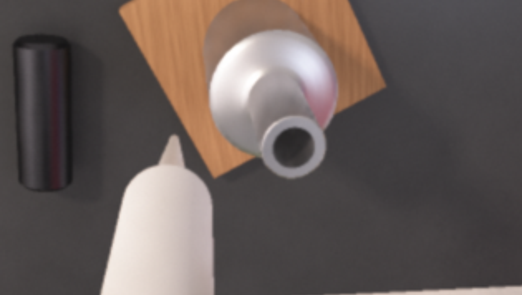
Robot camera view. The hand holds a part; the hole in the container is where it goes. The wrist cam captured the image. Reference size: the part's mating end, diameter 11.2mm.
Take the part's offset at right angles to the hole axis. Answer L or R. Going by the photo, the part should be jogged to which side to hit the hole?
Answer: R

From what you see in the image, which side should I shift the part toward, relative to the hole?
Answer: The right

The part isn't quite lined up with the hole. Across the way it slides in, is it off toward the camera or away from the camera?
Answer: toward

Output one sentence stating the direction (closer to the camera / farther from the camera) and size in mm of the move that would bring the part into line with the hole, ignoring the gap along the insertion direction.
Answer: Move it 10 mm farther from the camera.

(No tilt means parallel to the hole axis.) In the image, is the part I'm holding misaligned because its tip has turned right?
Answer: Yes

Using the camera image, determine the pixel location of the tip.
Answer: [174, 139]

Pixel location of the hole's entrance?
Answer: [293, 147]

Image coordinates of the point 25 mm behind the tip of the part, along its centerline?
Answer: [171, 169]

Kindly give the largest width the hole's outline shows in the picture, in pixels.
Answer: 44

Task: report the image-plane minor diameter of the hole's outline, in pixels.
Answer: 40

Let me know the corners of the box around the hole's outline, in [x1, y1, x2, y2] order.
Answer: [272, 127, 315, 168]

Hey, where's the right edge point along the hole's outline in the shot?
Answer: [314, 143]

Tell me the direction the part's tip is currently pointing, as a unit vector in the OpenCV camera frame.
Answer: [0.06, -0.48, 0.87]

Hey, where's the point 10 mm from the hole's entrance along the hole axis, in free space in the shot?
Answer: [298, 159]

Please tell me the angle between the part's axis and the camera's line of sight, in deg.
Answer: 17.2

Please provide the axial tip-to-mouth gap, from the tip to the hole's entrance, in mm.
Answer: 1

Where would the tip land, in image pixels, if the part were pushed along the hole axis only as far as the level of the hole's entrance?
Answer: [174, 137]

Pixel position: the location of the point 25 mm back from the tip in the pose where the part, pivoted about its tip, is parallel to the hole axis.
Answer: [174, 170]
